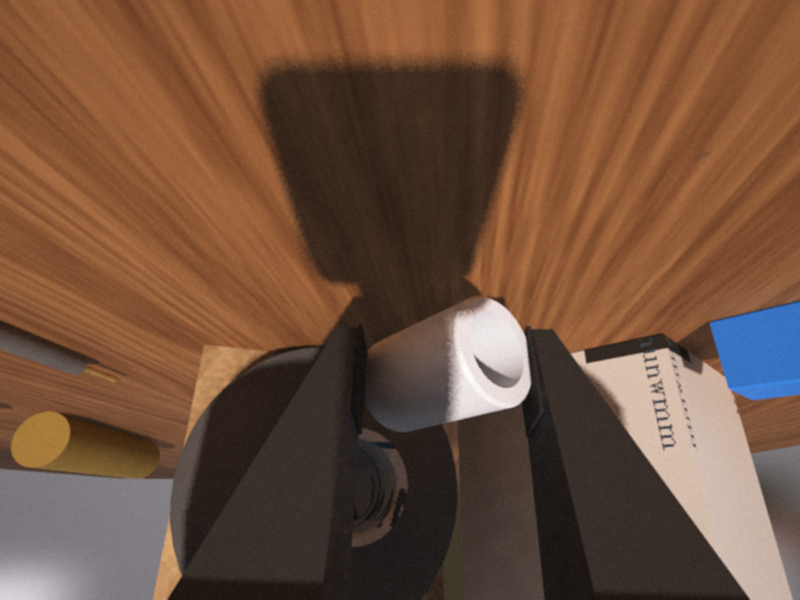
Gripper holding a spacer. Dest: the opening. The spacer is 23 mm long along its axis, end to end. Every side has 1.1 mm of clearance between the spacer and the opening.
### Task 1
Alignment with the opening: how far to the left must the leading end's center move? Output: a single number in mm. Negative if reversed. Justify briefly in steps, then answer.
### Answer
Leading end at [398, 384], opening at [355, 484]
Gap along the axis ≈ 25.8 mm
Pushed straight in, it lands at [363, 409]
Its miss has a component of 6.0 px to the right
Scale that way ≈ 4.45 px/mm
Offset = 6.0 / 4.45 = 1.3 mm
Final answer: 1.3
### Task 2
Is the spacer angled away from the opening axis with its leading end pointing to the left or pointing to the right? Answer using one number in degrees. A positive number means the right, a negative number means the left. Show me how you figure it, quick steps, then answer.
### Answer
Leading end at [398, 384]
20 mm back along its center line: [482, 354]
If it were straight, that would be at [441, 352]
The difference has a component of 45.3 px to the right
At about 6.36 px/mm, that's 45.3 / 6.36 = 7.1 mm
Its rear end leans asin(7.1 / 20) = 21° that way, so its leading end points to the left
Final answer: -21
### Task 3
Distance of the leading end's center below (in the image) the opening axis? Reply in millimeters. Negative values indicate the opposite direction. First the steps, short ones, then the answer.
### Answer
Leading end at [398, 384], opening at [355, 484]
Gap along the axis ≈ 25.8 mm
Pushed straight in, it lands at [363, 409]
Its miss has a component of 75.5 px toward the top of the picture
Scale that way ≈ 4.79 px/mm
Offset = 75.5 / 4.79 = 15.8 mm
Final answer: -15.8
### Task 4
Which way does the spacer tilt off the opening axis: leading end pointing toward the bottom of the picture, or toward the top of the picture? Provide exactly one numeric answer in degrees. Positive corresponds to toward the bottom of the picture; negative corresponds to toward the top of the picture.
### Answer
2
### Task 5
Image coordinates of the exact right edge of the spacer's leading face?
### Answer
[432, 391]
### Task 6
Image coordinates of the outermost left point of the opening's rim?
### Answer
[311, 483]
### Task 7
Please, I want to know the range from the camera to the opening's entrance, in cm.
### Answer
10.7 cm
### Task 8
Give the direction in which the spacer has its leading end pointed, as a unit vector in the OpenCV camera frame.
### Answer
[-0.62, 0.36, 0.69]
